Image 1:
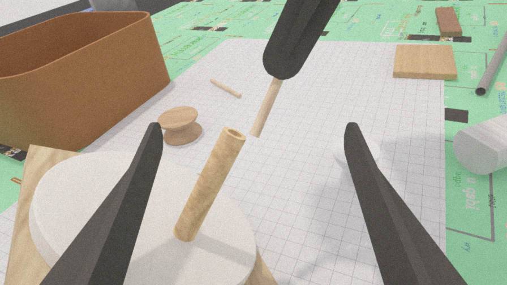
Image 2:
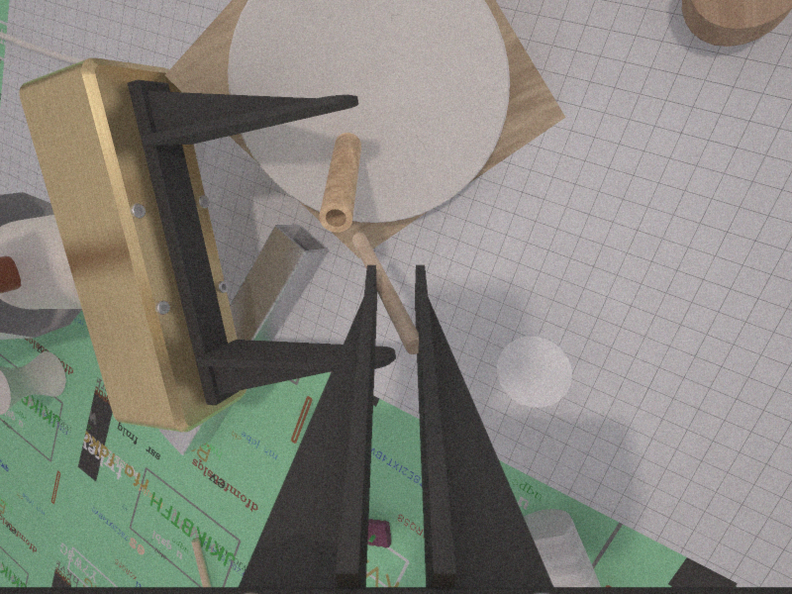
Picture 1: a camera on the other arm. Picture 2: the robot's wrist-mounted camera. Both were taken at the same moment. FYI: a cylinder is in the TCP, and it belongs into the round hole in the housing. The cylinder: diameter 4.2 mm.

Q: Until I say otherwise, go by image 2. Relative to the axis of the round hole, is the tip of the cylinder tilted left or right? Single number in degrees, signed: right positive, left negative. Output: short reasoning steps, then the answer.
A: Tip at (359, 238)
50 mm back along its center line: (413, 343)
If it were straight, that would be at (346, 365)
The difference has a component of 62.3 px right
At about 4.47 px/mm, that's 62.3 / 4.47 = 13.9 mm
Its back end leans asin(13.9 / 50) = 16° that way, so its tip points left
Answer: -16
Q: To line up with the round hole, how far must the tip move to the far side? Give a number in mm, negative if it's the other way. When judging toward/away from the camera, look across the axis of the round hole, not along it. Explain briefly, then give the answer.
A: Image 2: tip at (359, 238), round hole at (335, 218)
Image 1: tip at (253, 135), round hole at (235, 133)
Let g be the gap along the axis, d the offset away from image 2's camera, and s the offset to the right in image 2
s ≈ 7.6 mm
In image 2 it looks 4.8 mm out along the axis: 0.54 g + 0.84 d - 0.04 s = 4.8
In image 1 it looks 2.5 mm out along the axis: 0.96 g - 0.07 d + 0.27 s = 2.5
Solving: g = 0.9 mm, d = 5.5 mm
Answer: -5.5
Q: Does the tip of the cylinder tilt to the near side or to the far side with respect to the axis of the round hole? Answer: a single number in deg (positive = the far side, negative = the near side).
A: 8
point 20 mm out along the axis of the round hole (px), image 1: (259, 85)
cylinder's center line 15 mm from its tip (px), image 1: (268, 101)
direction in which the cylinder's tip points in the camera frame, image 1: [-0.39, 0.92, -0.02]
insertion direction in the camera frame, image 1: [-0.45, 0.85, 0.28]
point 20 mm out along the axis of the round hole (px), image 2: (329, 258)
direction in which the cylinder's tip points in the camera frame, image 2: [-0.30, -0.55, 0.78]
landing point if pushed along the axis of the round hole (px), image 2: (359, 237)
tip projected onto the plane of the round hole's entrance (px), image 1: (253, 137)
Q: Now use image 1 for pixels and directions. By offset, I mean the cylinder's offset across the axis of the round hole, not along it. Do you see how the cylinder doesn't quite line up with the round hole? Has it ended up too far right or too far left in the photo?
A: It's ended up too far right.
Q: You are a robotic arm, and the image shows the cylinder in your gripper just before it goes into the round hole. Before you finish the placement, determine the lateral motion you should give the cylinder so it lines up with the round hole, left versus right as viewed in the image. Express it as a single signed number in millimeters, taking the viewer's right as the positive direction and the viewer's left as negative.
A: -7.0 mm
